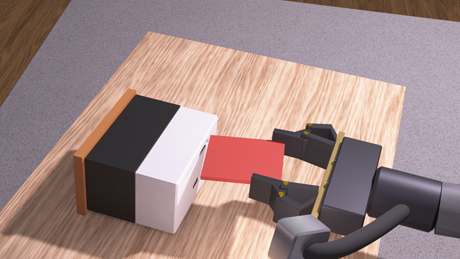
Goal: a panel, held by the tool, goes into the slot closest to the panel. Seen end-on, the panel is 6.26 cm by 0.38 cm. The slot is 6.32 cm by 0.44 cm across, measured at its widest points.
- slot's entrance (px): [196, 159]
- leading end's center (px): [205, 156]
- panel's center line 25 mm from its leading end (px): [233, 158]
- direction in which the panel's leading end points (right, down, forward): [-0.99, -0.09, 0.08]
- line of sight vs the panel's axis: 84°
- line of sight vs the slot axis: 76°
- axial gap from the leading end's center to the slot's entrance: 0.0082 m
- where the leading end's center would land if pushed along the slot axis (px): [197, 154]
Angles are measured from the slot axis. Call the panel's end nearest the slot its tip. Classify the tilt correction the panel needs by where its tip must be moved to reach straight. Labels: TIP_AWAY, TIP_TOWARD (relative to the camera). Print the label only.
TIP_AWAY
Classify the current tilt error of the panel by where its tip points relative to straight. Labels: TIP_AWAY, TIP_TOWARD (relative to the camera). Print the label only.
TIP_TOWARD
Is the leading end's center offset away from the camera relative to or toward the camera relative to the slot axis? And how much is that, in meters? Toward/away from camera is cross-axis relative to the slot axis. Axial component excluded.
Can't tell exactly from this view: somewhere between 0.0120 m toward and 0.0040 m away. I'd look again from closer, or from another side.
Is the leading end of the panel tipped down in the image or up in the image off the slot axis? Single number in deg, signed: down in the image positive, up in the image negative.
10
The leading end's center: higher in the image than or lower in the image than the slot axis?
higher
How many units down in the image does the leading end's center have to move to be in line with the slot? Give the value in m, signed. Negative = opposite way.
0.0049
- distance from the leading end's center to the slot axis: 0.0068 m
